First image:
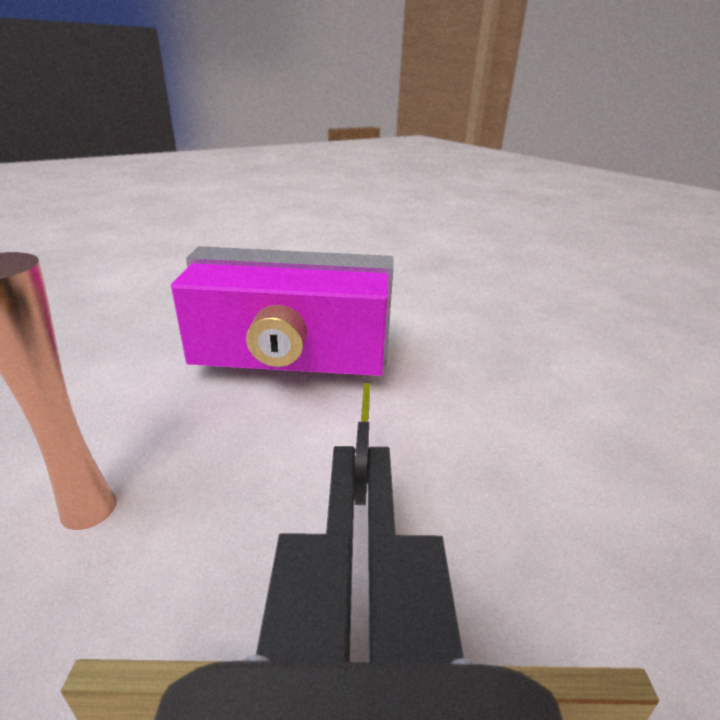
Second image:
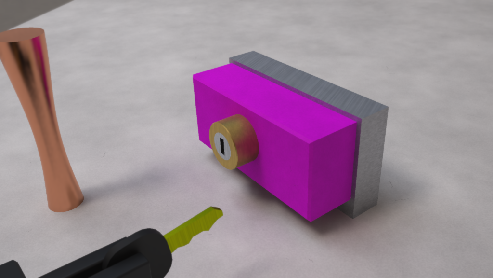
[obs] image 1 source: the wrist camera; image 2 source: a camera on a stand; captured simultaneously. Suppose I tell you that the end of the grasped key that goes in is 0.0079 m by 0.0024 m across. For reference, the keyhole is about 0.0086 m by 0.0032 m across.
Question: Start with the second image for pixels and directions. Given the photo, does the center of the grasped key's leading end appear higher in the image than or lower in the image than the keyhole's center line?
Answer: lower
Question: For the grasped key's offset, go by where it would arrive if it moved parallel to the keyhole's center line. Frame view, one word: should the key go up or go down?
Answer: up
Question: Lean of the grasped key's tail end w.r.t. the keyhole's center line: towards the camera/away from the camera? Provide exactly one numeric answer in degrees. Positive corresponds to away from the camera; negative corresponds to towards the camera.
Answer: 5
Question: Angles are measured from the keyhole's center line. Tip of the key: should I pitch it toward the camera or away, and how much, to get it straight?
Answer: Away, 5°
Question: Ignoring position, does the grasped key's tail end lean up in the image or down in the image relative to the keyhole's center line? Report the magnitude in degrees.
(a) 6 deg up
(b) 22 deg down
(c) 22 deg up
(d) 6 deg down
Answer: d
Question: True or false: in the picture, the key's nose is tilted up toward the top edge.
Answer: True
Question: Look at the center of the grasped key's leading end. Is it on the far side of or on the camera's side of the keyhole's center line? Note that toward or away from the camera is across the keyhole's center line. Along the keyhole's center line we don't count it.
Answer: camera's side
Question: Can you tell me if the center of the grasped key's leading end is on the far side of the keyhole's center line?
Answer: no
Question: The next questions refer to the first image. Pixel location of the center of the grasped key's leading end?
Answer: [367, 385]
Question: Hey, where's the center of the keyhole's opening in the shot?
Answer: [274, 343]
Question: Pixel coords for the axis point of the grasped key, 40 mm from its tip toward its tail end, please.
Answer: [361, 476]
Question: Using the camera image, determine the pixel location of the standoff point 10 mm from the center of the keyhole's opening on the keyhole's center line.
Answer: [268, 355]
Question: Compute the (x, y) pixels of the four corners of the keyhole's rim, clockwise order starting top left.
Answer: [269, 334], [277, 334], [278, 352], [271, 352]
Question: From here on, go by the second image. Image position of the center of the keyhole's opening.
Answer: [222, 146]
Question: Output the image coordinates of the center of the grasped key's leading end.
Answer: [221, 211]
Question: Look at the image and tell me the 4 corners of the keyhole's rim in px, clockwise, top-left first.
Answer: [219, 137], [223, 139], [224, 155], [221, 152]
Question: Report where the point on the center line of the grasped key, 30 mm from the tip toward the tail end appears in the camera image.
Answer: [151, 255]
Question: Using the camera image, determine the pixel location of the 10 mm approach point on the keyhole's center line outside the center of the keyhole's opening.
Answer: [204, 153]
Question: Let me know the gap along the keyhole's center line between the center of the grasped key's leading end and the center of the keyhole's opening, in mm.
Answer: 27.5 mm
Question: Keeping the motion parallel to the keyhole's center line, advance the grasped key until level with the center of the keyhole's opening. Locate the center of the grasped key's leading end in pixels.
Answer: [277, 184]
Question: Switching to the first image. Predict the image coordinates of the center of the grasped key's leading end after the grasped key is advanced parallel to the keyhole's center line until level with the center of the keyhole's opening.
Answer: [370, 347]
